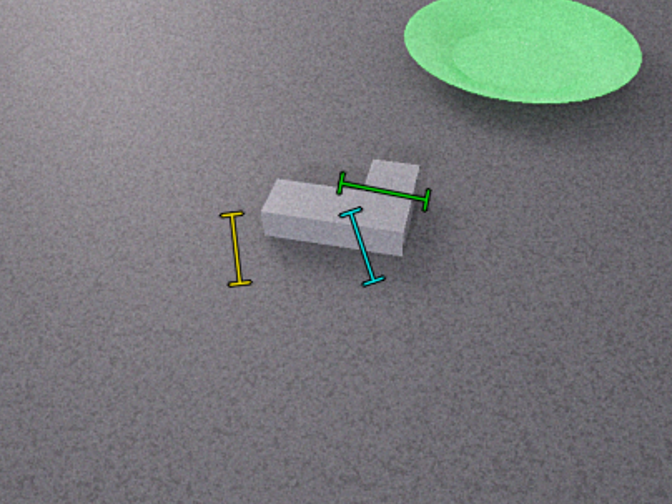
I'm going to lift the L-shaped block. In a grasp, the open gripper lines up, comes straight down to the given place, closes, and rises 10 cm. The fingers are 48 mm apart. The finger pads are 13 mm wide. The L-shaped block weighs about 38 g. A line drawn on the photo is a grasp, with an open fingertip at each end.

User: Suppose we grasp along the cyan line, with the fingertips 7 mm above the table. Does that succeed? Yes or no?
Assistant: No
